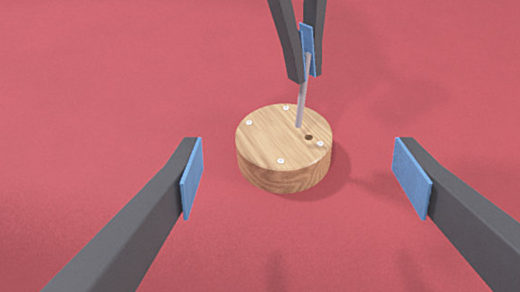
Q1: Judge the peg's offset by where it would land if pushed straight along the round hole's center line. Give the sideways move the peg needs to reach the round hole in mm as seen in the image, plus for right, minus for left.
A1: +8.3 mm

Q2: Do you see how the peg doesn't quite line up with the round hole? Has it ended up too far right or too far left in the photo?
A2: It's ended up too far left.

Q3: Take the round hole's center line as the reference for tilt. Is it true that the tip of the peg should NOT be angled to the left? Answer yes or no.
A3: yes

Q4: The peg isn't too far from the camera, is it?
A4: No, it isn't.

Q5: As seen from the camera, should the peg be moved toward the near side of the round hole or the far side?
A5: far

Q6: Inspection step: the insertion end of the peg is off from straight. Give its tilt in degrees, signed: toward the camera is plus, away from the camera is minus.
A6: 7.2°

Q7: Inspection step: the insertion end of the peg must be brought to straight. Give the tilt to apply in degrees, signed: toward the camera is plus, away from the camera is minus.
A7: -7.2°
